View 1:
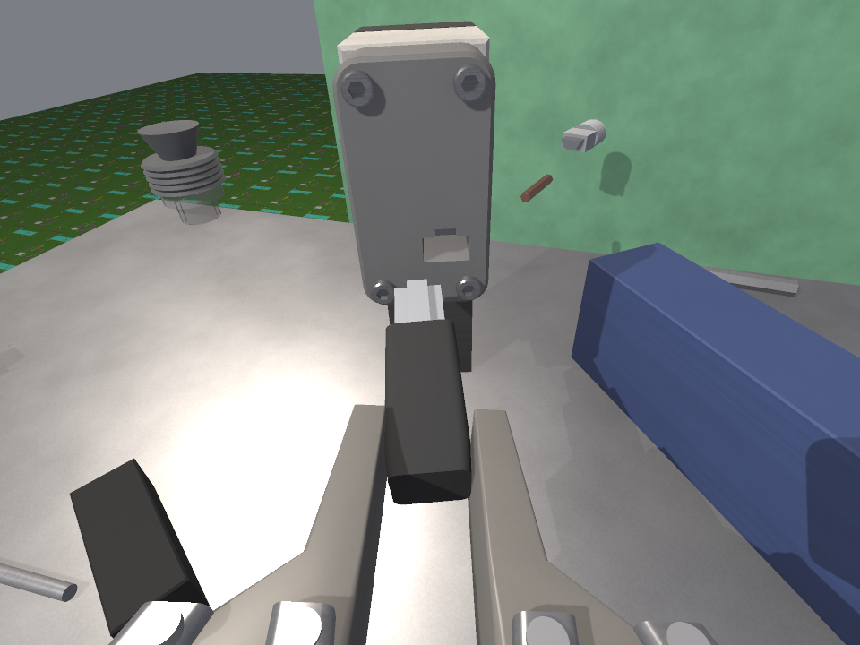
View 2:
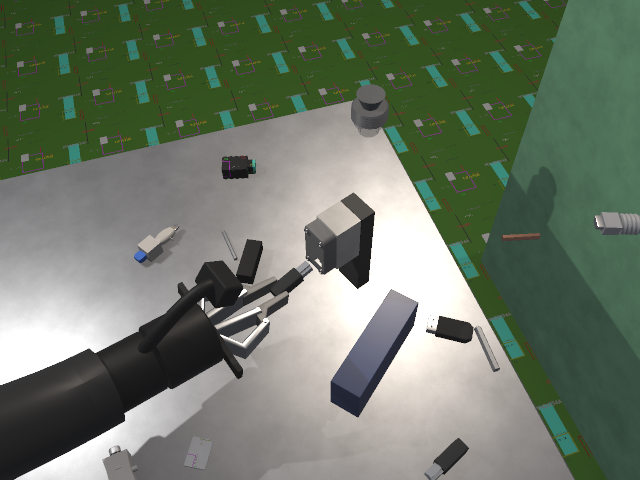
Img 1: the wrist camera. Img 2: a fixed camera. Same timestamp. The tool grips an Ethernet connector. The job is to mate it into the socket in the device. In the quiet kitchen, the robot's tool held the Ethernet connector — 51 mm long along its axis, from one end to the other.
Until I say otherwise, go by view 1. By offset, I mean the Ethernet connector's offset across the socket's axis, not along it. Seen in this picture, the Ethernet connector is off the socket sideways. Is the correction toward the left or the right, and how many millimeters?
Toward the right, 7.5 mm
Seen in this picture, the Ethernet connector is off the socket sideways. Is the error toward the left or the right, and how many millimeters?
Toward the left, 7.5 mm
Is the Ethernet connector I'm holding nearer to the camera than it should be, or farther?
It's farther than it should be.
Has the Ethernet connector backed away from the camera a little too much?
Yes
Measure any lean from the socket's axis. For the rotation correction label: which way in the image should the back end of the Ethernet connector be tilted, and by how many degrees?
Left, 2°
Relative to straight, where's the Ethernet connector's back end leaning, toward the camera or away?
It's leaning away from the camera.
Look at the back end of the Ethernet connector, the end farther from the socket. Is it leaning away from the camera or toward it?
Away
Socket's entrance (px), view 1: (446, 249)
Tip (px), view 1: (418, 295)
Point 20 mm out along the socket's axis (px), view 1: (450, 292)
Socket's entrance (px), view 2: (317, 261)
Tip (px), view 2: (309, 265)
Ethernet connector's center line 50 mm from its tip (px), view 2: (274, 294)
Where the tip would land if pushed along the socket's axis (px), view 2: (313, 262)
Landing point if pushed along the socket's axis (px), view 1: (418, 282)
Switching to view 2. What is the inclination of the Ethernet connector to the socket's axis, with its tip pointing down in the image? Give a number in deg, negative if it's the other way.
-6
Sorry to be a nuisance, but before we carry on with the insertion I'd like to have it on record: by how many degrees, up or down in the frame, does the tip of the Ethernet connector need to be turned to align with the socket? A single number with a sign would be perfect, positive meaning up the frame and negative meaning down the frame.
-6°
